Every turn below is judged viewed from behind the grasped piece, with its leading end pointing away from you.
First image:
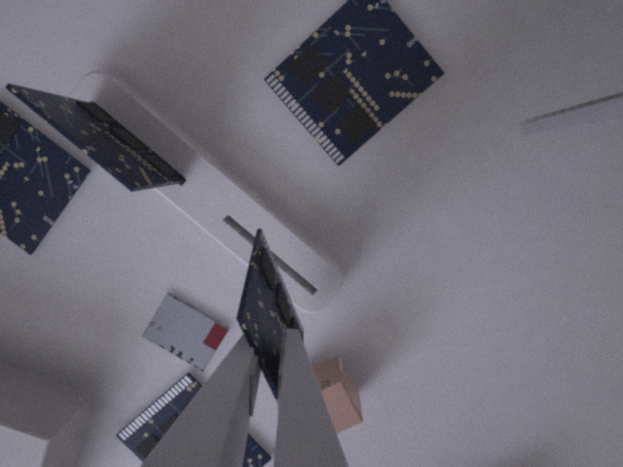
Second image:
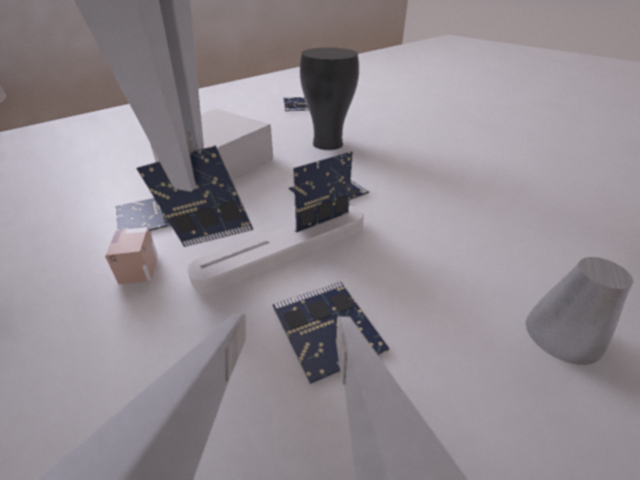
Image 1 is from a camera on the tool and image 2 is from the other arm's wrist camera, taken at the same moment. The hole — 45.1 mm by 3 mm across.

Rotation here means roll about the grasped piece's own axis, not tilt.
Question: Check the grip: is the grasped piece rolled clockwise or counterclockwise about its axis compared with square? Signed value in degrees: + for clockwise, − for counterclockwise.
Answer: -21
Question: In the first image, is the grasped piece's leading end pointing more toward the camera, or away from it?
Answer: away
